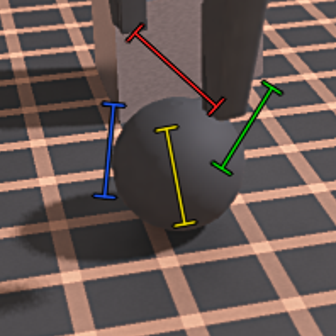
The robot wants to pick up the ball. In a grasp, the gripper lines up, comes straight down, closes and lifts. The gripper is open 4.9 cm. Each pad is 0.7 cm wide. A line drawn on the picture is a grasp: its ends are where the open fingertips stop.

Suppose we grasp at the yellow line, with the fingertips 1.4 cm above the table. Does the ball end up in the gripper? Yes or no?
Yes
